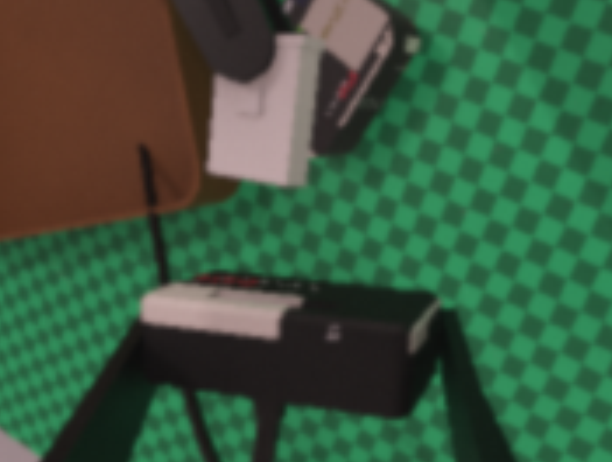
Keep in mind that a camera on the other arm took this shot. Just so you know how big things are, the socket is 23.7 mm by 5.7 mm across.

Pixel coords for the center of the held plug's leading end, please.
x=254, y=180

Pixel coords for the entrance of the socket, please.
x=272, y=299

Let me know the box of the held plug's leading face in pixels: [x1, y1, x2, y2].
[208, 172, 304, 188]

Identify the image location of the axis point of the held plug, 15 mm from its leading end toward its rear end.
x=262, y=100

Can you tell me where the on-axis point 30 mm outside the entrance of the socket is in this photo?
x=276, y=124

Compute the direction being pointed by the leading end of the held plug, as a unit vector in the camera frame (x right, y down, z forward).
[-0.13, 0.97, 0.23]

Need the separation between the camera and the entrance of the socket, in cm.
13.8 cm

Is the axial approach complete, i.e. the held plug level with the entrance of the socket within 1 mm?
No

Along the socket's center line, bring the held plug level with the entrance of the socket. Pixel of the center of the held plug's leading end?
x=253, y=276

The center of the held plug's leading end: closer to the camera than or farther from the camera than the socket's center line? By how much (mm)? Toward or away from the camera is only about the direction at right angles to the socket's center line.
Can't tell exactly from this view: probably between 15 mm farther and 27 mm farther. A closer look or another angle would help.

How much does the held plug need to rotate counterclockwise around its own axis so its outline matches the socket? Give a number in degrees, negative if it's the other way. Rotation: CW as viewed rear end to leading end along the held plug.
+26

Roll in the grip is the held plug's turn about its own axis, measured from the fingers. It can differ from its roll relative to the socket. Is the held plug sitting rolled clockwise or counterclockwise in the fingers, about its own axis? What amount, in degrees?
Clockwise, 26°

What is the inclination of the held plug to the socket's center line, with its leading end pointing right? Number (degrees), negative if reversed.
-5
